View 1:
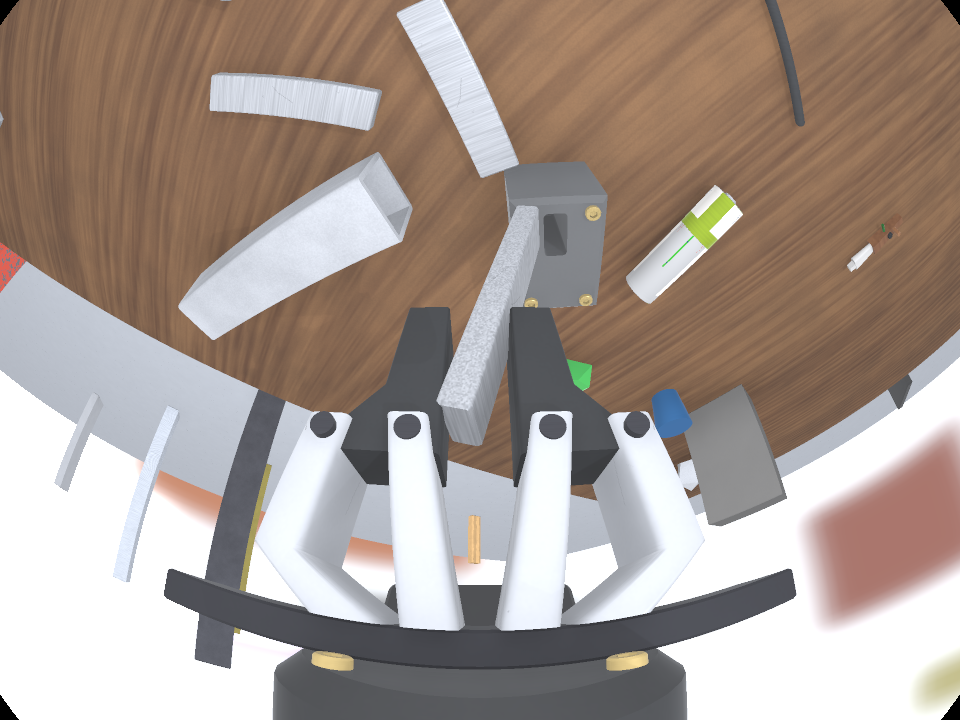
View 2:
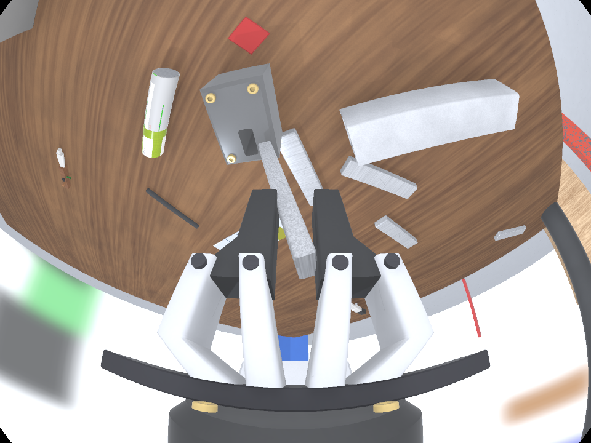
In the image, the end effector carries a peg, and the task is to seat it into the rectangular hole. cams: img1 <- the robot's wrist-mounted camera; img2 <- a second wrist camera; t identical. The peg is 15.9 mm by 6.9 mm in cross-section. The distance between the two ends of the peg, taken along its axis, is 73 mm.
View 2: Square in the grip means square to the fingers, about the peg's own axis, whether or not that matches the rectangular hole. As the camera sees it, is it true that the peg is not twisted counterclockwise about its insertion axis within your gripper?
No

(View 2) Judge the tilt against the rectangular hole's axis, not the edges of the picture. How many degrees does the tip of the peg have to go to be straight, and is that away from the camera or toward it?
7°, toward the camera

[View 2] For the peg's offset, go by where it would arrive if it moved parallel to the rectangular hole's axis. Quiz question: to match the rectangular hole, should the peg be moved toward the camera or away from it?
Toward it

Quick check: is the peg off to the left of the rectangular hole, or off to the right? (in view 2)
It's off to the right.

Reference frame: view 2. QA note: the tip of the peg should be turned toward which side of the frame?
Right
